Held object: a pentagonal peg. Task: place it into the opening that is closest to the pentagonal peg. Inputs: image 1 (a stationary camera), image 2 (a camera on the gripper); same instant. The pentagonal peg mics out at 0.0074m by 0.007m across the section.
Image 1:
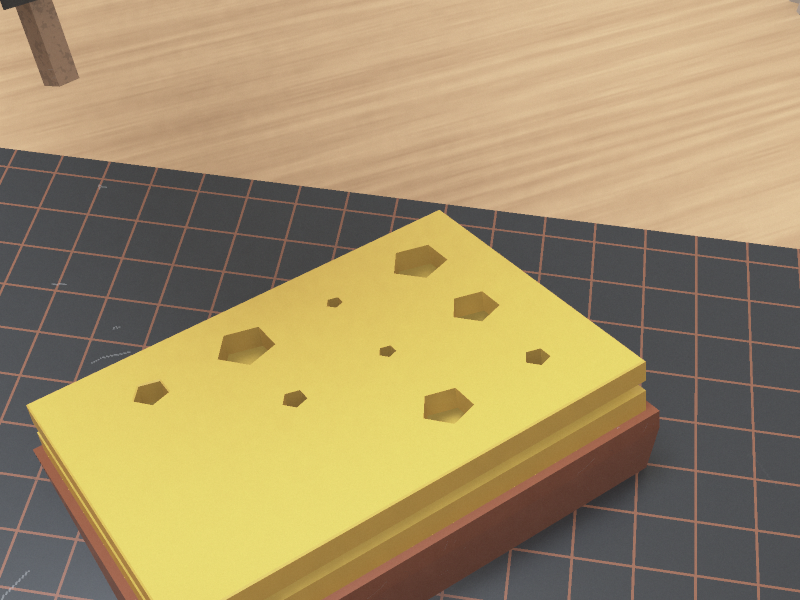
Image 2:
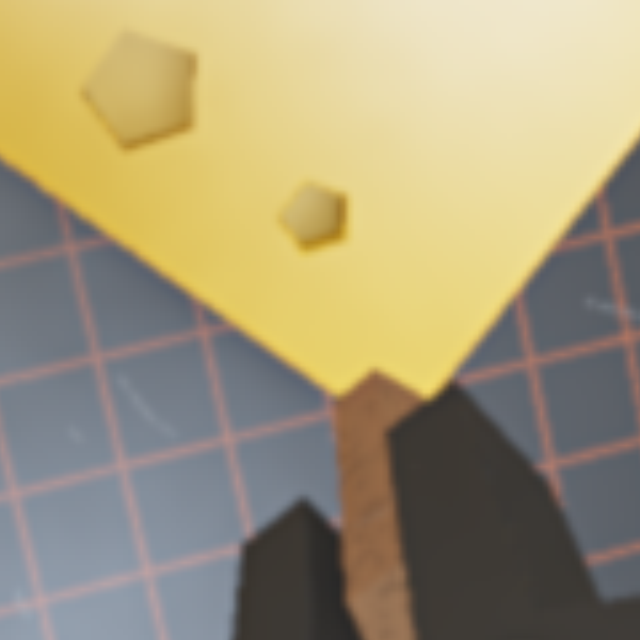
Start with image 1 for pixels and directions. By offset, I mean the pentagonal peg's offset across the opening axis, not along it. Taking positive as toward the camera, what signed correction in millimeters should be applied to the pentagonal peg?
+3 mm
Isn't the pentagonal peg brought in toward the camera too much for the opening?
No
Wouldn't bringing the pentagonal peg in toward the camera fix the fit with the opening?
Yes
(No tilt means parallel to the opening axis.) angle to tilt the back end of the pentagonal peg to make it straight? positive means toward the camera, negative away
+8°
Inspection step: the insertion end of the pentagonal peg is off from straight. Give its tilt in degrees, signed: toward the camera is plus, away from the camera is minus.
8°
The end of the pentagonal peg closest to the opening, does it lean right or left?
It leans right.
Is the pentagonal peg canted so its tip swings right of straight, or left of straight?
Right
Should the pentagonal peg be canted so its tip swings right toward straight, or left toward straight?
Left
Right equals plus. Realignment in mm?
-2 mm
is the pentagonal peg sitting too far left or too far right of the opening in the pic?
too far right
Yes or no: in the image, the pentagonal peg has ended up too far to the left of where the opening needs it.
No
